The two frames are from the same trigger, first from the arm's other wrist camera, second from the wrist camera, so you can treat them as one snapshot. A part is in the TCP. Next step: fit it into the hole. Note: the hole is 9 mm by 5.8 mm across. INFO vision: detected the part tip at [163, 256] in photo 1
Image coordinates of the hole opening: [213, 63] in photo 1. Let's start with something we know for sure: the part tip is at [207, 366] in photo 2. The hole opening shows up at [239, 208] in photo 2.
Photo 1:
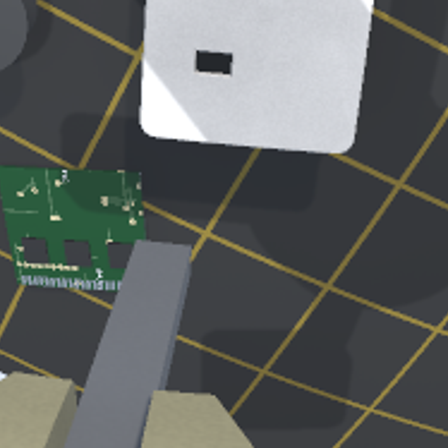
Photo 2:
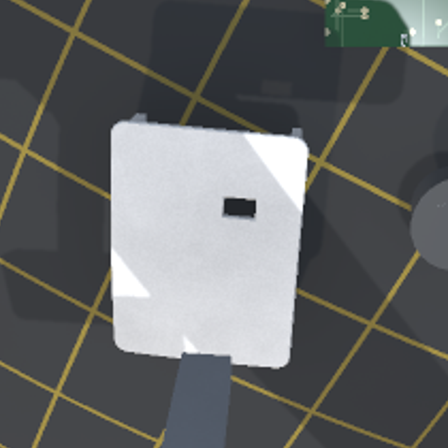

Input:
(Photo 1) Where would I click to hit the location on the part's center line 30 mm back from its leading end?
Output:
[127, 386]
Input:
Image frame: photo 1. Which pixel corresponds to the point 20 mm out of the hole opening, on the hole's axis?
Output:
[206, 95]
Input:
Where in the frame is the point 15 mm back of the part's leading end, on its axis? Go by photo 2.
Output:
[198, 421]
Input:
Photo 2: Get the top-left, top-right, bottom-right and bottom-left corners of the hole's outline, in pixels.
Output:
[224, 197], [256, 200], [254, 219], [223, 216]
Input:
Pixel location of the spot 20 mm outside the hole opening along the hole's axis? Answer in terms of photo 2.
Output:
[232, 237]
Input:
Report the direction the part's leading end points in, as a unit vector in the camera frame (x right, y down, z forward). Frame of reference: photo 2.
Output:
[-0.07, -0.25, 0.97]
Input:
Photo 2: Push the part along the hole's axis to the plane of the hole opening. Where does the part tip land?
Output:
[246, 200]
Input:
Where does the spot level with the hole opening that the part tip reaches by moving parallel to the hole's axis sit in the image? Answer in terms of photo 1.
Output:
[205, 72]
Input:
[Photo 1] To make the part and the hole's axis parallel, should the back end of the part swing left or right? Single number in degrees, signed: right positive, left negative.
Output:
2
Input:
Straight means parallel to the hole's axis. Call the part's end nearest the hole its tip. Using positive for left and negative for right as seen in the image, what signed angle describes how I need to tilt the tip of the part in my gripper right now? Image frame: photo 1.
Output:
2°
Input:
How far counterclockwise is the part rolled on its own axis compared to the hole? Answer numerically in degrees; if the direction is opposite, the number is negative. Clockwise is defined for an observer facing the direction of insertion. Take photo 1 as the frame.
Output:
1
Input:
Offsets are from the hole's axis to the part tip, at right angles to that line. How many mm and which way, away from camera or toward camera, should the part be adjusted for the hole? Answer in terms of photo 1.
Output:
3 mm toward the camera.
